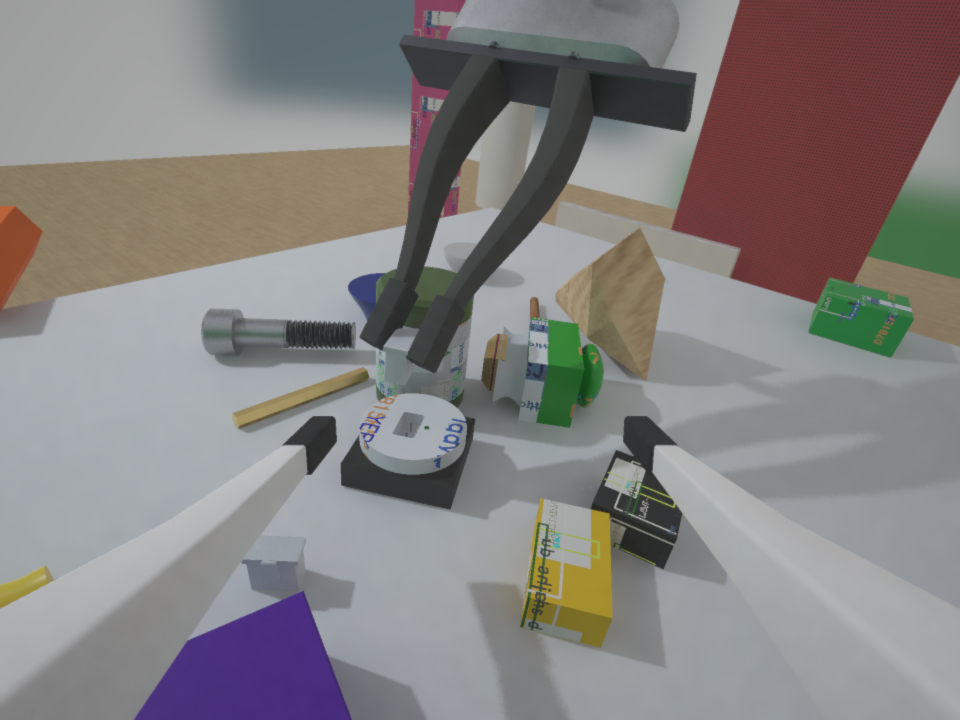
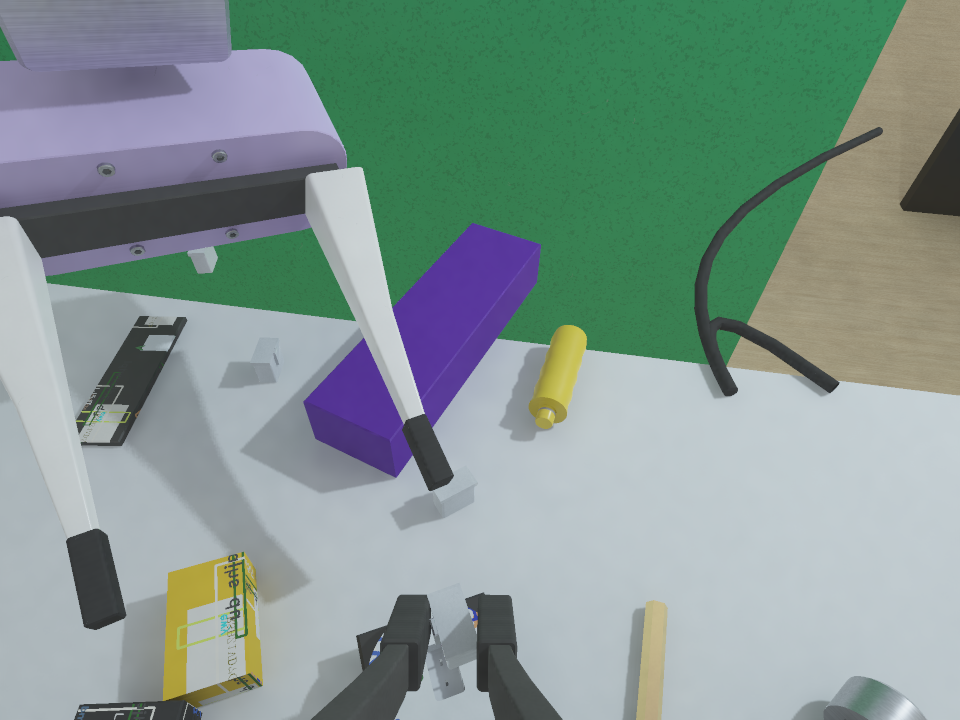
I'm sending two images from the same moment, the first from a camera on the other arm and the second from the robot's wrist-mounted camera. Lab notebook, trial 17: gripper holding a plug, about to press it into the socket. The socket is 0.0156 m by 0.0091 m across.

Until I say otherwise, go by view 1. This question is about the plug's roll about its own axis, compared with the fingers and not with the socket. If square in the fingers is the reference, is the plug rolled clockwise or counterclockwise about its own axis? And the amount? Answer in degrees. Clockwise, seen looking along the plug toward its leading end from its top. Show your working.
Across its leading end, its midline runs from (389, 371) to (410, 375)
Square in the fingers, that would run from (391, 369) to (409, 377)
So it's rolled about 20° counterclockwise
=> 20° counterclockwise

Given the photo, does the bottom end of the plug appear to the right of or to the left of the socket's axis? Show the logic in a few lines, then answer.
Leading end at (400, 373), socket at (409, 424)
Gap along the axis ≈ 23.9 mm
Pushed straight in, it lands at (398, 423)
Its miss has a component of 10.5 px left
Scale that way ≈ 2.49 px/mm
Offset = 10.5 / 2.49 = 4.2 mm
=> left

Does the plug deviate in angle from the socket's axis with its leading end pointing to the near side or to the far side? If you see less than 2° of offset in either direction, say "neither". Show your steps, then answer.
If it were straight, the plug would be seen about 58° from end-on
It's seen about 59° from end-on
Its top leans 59 - 58 = 1° to the far side, so its leading end points to the near side
=> neither
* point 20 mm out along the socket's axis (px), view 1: (410, 383)
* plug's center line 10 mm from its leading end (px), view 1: (401, 350)
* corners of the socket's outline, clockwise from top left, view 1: (404, 411), (425, 415), (414, 438), (391, 434)
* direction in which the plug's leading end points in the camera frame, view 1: [-0.14, 0.86, 0.48]
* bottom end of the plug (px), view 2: (455, 636)
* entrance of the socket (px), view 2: (443, 669)
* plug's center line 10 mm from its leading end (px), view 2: (453, 625)
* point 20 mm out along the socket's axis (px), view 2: (441, 648)
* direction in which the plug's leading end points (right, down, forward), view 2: [0.00, 0.65, 0.76]
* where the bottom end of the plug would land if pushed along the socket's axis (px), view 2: (456, 662)

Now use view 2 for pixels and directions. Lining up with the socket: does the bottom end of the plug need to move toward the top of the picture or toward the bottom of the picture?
down
